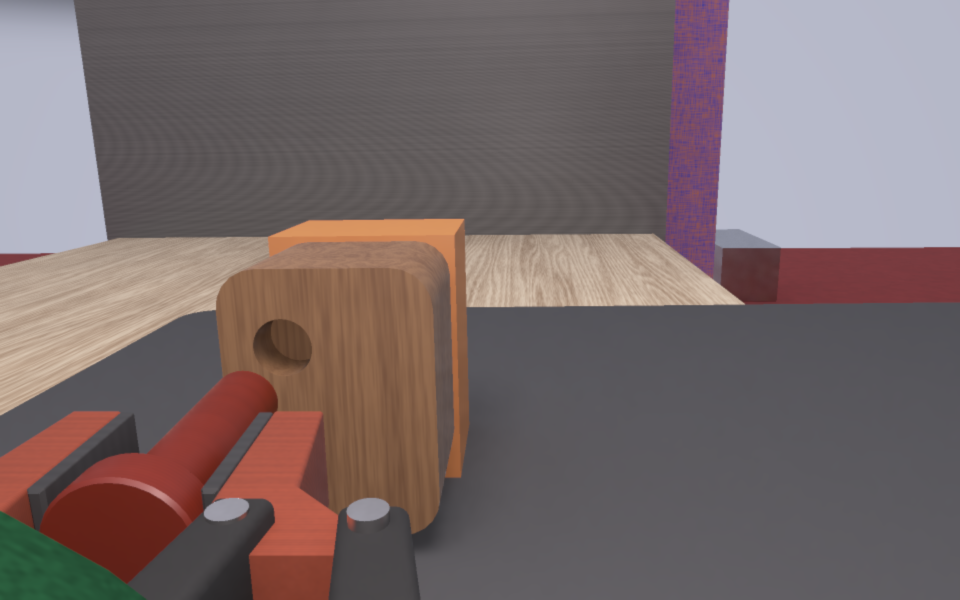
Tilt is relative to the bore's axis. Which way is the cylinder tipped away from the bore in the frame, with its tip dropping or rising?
rising
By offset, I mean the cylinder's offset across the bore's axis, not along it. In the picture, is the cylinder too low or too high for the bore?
It's too low in the picture.
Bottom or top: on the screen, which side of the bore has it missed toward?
bottom
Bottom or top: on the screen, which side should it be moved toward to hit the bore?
top
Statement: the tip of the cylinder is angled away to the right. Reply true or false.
false
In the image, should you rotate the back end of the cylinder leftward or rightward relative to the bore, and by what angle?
Leftward, 2°
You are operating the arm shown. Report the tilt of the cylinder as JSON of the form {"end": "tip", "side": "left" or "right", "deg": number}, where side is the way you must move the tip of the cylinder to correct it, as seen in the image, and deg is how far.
{"end": "tip", "side": "right", "deg": 2}
